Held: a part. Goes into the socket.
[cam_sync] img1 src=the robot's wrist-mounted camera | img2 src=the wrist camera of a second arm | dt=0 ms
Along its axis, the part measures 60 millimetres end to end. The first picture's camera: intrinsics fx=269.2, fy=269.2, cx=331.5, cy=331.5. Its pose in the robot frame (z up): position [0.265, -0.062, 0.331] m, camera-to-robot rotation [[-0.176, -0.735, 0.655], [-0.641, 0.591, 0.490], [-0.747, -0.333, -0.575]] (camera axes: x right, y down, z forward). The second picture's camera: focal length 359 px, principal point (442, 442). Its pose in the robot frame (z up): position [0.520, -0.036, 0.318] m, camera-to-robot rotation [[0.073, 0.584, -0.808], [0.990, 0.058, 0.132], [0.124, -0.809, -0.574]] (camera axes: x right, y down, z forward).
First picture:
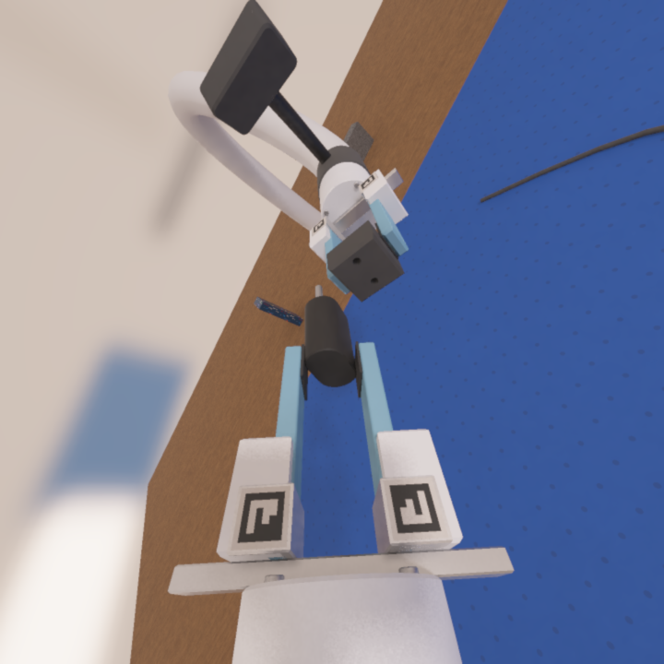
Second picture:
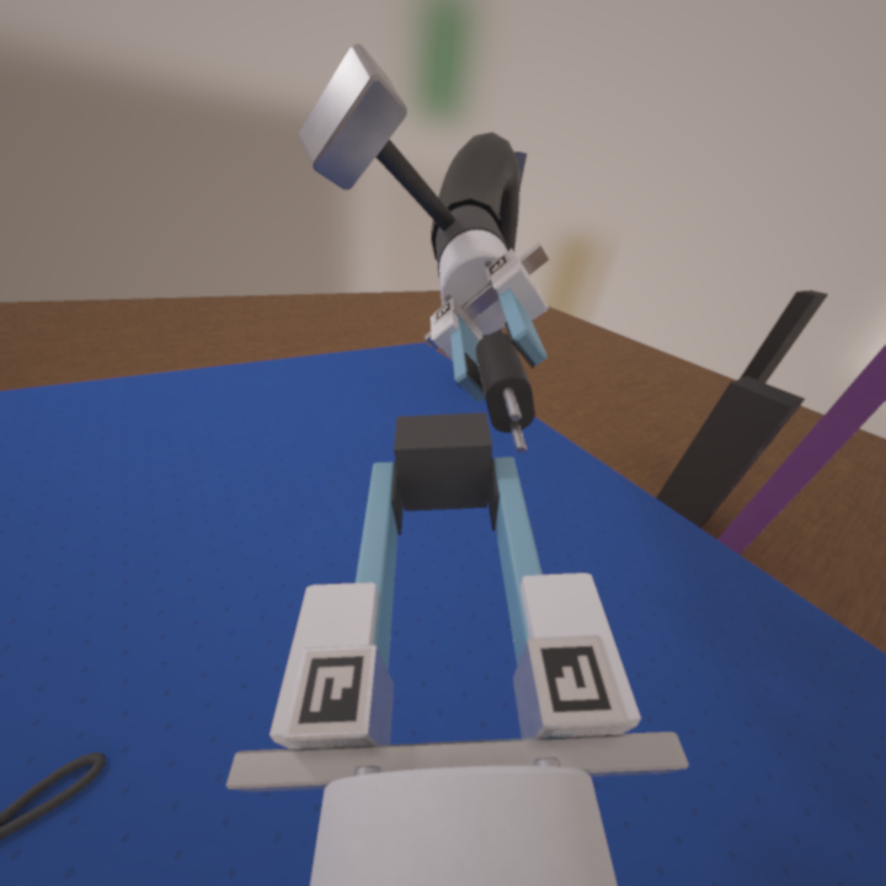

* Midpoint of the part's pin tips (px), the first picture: (325, 297)
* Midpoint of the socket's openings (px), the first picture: (365, 271)
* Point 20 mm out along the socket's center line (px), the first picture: (371, 290)
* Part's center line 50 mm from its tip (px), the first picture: (330, 354)
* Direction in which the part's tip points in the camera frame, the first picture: [-0.07, -0.69, 0.72]
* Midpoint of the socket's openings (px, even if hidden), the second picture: (443, 442)
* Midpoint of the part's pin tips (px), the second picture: (519, 434)
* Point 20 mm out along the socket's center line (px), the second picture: (441, 412)
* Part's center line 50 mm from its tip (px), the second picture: (500, 370)
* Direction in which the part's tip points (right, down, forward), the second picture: [0.04, 0.68, -0.73]
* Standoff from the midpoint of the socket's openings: 0.5 mm
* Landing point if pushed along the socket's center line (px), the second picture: (519, 435)
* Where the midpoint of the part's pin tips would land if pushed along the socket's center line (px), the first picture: (325, 297)
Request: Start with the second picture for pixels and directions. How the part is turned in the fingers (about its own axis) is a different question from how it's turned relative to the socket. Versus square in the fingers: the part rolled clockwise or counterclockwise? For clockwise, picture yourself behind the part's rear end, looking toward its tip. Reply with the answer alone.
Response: Counterclockwise
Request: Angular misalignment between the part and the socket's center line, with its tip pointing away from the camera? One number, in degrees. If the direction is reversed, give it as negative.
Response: 0
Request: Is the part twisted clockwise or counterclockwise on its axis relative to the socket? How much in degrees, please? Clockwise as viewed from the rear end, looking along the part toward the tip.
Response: Clockwise, 14 degrees
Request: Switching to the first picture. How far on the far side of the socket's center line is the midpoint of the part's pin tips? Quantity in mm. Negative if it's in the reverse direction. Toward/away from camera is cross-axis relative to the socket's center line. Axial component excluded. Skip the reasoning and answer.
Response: +14.2
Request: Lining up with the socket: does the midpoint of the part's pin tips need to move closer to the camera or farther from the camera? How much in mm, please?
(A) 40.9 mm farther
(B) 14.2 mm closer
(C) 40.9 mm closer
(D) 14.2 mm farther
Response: B
